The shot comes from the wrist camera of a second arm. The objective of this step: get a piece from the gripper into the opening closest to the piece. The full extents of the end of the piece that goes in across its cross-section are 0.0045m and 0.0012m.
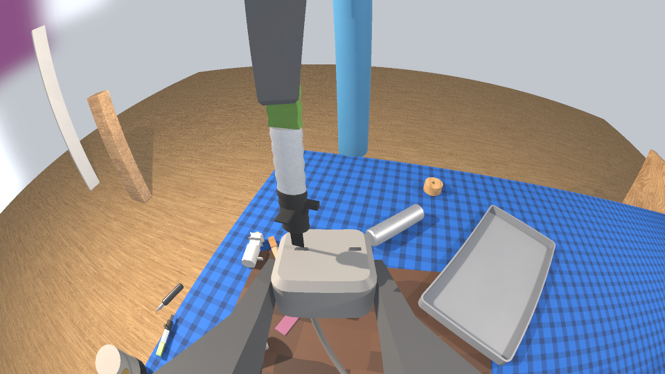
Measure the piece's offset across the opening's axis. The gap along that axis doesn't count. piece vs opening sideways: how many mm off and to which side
1.0 mm, left

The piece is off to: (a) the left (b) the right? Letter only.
a

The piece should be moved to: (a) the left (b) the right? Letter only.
b

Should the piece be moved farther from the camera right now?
No

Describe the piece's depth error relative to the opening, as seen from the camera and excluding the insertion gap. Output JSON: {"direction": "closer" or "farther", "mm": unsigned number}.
{"direction": "farther", "mm": 0.8}

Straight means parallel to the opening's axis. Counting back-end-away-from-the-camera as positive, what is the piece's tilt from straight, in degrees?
-10 degrees

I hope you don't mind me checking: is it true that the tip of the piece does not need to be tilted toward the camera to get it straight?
No
